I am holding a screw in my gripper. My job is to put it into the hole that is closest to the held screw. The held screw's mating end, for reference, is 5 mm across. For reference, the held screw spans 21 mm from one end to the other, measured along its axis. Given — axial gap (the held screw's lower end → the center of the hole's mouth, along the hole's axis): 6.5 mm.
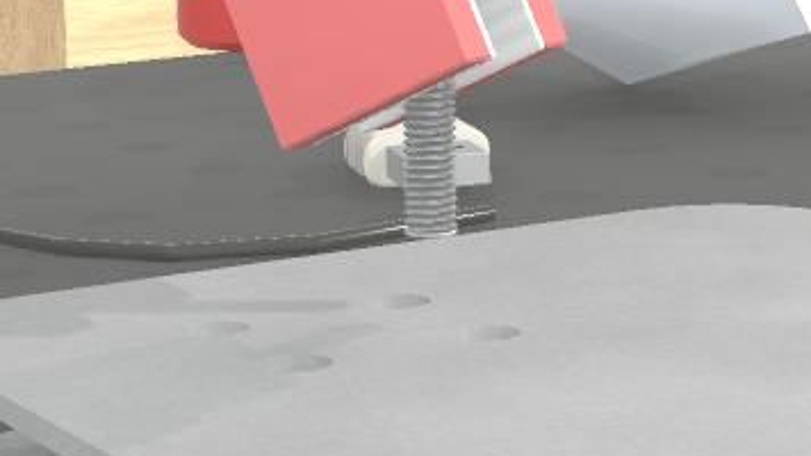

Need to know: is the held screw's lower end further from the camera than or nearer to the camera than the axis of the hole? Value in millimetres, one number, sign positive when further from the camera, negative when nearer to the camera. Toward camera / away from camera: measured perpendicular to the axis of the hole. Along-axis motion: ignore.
-2.1
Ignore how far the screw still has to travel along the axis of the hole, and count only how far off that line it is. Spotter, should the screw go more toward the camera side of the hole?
No
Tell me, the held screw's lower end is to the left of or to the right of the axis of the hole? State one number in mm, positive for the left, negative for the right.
-3.4
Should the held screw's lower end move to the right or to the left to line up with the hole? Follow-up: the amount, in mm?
left, 3.4 mm
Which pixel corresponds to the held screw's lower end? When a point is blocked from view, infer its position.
(430, 233)
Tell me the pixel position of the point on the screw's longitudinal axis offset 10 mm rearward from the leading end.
(429, 123)
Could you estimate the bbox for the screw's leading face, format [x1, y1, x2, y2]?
[404, 229, 457, 238]
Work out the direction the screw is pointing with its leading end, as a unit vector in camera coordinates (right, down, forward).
[0.01, 1.00, 0.07]
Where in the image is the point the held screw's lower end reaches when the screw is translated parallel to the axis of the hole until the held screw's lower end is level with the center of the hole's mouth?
(433, 304)
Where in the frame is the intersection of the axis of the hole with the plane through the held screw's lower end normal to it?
(392, 231)
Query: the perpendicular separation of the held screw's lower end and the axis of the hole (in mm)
4.0 mm
